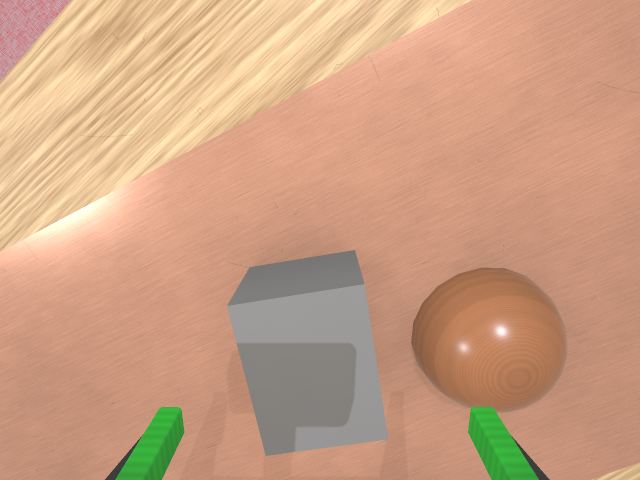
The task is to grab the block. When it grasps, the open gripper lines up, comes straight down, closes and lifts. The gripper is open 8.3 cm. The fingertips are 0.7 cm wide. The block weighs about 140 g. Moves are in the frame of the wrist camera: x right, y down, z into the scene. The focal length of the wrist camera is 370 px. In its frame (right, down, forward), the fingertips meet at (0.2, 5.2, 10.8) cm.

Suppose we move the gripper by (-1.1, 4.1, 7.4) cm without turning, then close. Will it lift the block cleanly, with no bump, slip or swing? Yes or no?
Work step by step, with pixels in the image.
Open fingertips: (215, 429) and (384, 429)
Their height above the table: 1.8 cm
Way in: clear.
Between the pads: nothing. They close 0.7 cm to the side of it.
Answer: No
